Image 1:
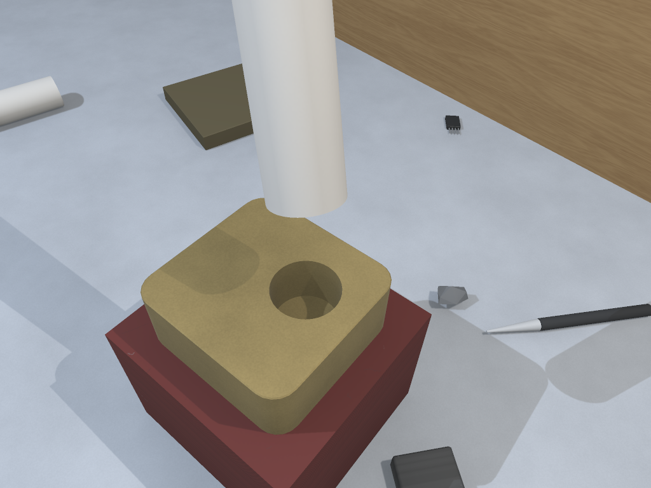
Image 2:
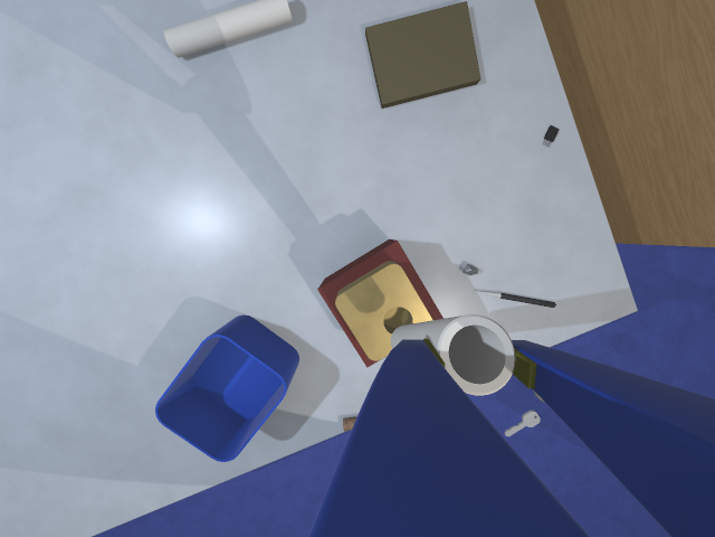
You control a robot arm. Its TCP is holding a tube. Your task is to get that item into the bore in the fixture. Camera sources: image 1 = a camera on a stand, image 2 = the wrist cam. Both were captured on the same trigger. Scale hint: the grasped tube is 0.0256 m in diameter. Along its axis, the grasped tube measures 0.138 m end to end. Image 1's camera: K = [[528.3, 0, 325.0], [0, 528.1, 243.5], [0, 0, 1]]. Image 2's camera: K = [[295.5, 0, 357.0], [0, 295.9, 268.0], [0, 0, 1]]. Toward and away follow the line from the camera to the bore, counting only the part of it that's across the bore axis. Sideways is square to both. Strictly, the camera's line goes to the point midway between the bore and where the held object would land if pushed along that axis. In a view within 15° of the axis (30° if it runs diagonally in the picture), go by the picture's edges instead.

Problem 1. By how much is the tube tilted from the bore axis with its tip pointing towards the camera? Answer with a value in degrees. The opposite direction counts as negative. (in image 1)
18.3
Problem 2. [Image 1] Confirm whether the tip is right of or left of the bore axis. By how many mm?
0 mm
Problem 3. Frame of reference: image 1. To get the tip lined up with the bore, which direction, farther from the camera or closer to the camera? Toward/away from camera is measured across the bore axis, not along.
Farther
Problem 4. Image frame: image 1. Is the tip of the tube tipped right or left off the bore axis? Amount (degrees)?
5.9 deg right
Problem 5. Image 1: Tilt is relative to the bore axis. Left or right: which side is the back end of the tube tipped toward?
Left
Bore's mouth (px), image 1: (305, 288)
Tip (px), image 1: (306, 198)
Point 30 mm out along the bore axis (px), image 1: (305, 235)
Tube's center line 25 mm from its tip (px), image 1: (296, 119)
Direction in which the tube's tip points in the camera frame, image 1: [0.09, 0.86, 0.50]
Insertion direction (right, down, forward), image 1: [-0.02, 0.67, 0.74]
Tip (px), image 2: (406, 341)
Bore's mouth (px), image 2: (398, 321)
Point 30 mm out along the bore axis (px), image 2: (403, 331)
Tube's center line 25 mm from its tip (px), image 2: (412, 342)
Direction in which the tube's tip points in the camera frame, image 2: [0.00, 0.21, 0.98]
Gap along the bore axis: 48 mm
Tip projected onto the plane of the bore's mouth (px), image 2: (398, 322)
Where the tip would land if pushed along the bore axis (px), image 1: (307, 291)
